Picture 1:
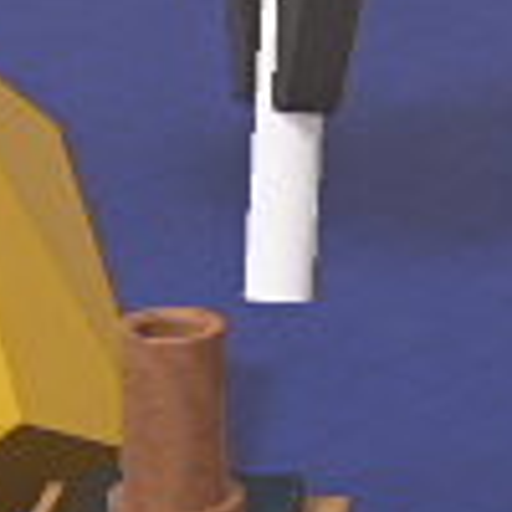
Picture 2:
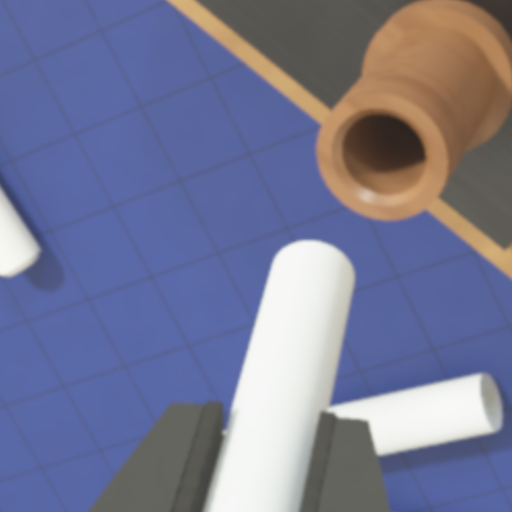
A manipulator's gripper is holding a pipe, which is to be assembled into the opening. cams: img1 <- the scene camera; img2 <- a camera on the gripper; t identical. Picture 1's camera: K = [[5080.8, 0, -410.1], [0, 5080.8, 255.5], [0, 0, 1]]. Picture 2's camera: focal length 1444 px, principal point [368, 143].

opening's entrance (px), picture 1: [169, 324]
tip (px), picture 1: [277, 298]
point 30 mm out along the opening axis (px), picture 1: [161, 99]
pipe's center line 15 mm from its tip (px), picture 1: [285, 180]
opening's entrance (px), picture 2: [381, 157]
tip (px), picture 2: [313, 275]
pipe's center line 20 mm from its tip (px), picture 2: [280, 410]
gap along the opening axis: 3.3 mm
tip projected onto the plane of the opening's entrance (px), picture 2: [323, 261]
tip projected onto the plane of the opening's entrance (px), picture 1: [278, 322]
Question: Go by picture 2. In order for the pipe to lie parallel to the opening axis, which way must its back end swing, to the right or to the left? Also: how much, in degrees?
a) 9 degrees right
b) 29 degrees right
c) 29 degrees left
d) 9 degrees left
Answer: d
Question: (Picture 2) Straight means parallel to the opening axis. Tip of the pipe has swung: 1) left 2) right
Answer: 1
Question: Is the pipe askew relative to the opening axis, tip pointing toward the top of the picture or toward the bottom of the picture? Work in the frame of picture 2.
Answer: up
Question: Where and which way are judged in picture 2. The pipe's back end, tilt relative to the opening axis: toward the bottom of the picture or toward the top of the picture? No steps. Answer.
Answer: down
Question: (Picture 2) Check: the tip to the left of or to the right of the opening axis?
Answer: left
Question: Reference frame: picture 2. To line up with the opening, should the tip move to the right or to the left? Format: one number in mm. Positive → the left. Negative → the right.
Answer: -6.2
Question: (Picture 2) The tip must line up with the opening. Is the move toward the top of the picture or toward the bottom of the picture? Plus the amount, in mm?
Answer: 12.3 mm up
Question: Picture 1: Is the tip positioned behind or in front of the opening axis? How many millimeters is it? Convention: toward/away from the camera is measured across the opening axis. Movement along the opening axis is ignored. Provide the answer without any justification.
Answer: 0.4 mm in front
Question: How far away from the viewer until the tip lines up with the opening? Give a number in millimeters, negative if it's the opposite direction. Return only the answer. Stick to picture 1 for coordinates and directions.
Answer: 0.4
